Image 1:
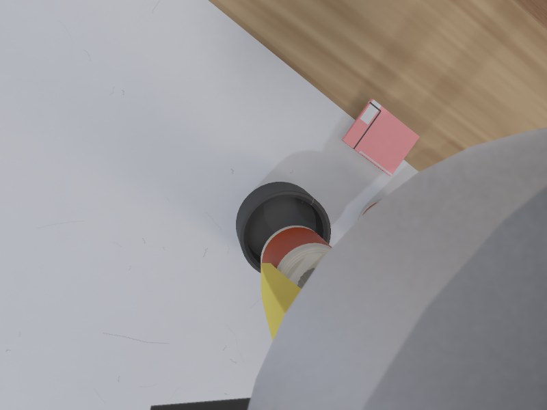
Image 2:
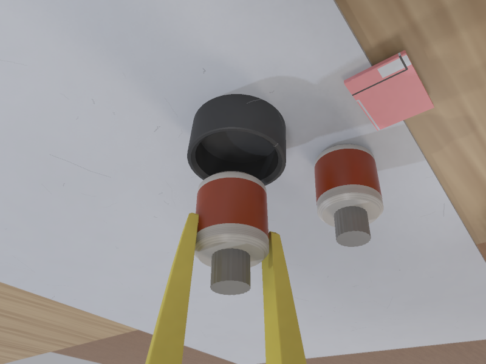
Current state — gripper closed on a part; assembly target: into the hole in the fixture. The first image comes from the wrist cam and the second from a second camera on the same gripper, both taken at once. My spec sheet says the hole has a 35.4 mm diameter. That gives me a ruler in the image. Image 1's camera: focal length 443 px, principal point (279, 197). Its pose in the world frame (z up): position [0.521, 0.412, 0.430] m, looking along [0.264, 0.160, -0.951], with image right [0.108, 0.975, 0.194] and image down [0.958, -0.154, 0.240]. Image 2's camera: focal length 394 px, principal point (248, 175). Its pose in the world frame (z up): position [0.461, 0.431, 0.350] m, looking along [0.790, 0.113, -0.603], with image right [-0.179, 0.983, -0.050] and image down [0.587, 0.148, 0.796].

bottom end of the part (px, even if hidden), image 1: (292, 255)
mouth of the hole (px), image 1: (286, 236)
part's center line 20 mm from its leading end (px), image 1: (306, 274)
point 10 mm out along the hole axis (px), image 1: (291, 243)
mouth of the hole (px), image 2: (236, 162)
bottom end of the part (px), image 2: (232, 188)
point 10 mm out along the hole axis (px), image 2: (234, 181)
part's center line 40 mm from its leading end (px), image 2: (230, 280)
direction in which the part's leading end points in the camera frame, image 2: [-0.01, -0.80, 0.60]
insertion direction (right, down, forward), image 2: [0.05, -0.80, 0.60]
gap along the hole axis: 9.7 mm
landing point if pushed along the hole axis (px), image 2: (233, 170)
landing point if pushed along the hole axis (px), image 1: (287, 248)

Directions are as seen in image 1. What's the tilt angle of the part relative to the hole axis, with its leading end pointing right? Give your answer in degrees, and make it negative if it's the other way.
-3.5

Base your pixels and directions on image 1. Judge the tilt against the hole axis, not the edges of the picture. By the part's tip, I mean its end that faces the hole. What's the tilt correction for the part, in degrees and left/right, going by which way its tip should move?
3.5° right

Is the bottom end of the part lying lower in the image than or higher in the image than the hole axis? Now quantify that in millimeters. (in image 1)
lower, 5.7 mm

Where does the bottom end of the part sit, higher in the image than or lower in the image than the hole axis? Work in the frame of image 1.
lower

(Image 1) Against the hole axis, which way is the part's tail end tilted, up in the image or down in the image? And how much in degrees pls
up, 0.4°

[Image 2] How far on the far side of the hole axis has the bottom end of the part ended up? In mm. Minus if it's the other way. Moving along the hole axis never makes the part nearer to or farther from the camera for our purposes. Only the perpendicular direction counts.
5.7
